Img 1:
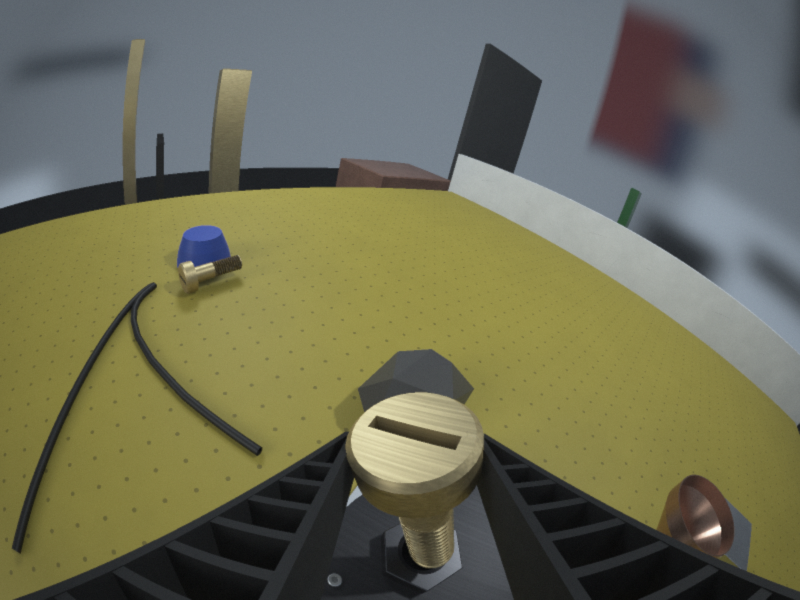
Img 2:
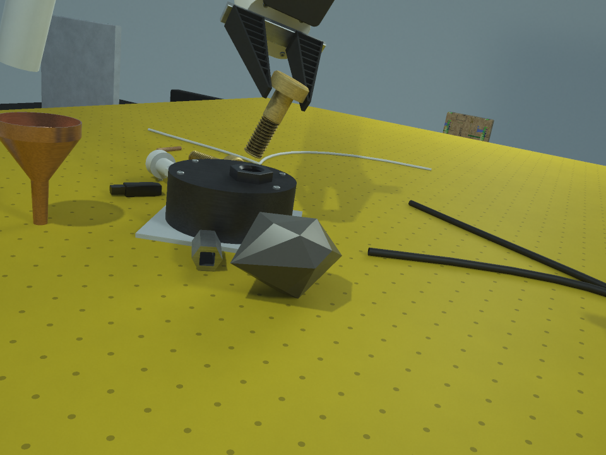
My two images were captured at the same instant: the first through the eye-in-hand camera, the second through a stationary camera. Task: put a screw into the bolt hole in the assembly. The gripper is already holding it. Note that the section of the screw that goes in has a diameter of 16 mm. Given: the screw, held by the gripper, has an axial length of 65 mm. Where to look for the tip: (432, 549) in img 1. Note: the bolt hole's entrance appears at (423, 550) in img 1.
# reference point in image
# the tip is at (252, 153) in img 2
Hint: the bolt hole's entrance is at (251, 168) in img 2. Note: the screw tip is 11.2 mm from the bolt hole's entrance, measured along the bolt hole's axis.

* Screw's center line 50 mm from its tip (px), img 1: (419, 473)
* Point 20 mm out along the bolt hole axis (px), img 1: (439, 536)
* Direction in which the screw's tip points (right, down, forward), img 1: [0.11, 0.91, 0.40]
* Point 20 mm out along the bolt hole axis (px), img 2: (254, 143)
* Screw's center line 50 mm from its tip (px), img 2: (282, 97)
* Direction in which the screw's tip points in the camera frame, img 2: [-0.49, 0.82, 0.28]
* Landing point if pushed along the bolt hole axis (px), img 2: (250, 167)
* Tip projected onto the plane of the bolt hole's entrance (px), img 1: (423, 556)
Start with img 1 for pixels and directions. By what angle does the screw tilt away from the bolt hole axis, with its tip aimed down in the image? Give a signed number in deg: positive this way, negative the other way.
+8
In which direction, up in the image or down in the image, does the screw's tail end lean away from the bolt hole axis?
Up
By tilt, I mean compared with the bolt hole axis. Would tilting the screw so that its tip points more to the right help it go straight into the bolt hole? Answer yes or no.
no
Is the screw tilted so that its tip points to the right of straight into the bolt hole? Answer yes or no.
yes
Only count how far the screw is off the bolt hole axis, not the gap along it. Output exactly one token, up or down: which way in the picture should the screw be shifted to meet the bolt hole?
up
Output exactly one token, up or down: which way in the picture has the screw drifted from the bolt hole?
down
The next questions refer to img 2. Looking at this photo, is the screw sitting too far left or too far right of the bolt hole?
It's sitting too far left.
